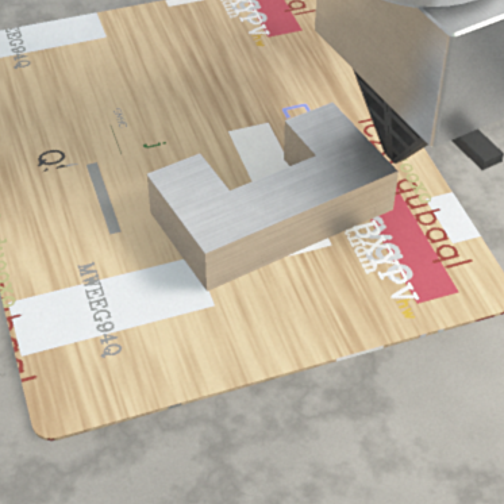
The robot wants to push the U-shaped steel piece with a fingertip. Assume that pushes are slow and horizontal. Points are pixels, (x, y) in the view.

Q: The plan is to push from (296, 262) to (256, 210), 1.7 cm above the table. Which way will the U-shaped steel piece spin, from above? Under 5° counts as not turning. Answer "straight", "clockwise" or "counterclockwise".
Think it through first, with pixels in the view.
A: In the view, it goes mostly up.
The center of mass is at (277, 197). Projected to the push's height, it's at (277, 191).
The push's line passes left of the center of mass.
Pushing up, left of the center of mass, turns it clockwise.
Answer: clockwise
